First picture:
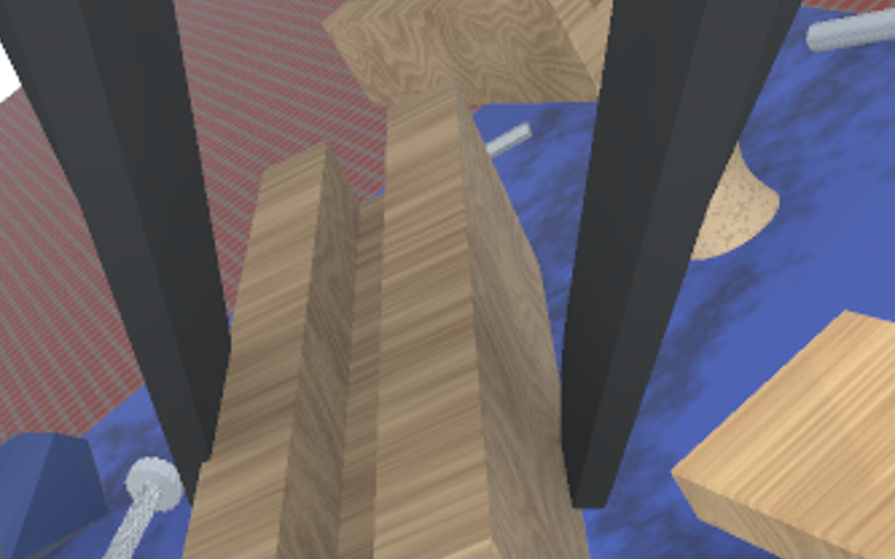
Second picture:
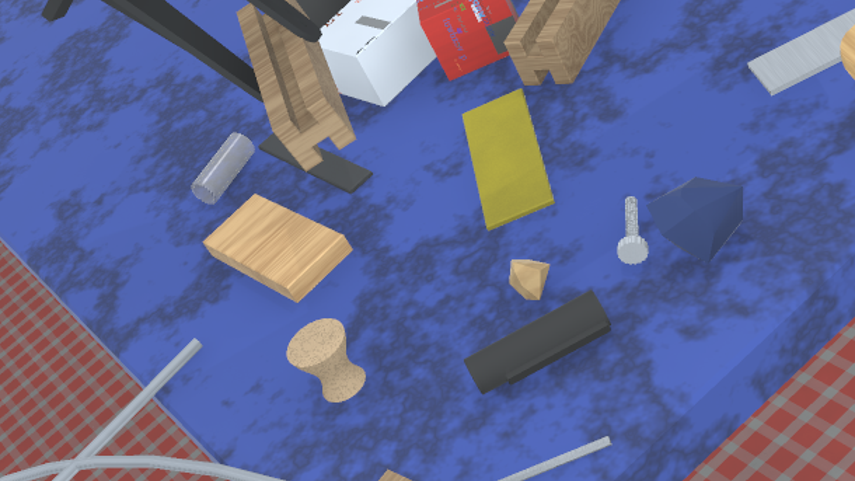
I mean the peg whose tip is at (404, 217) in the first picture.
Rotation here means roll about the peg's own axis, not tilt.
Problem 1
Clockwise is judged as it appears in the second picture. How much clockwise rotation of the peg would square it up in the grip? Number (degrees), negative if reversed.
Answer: -26
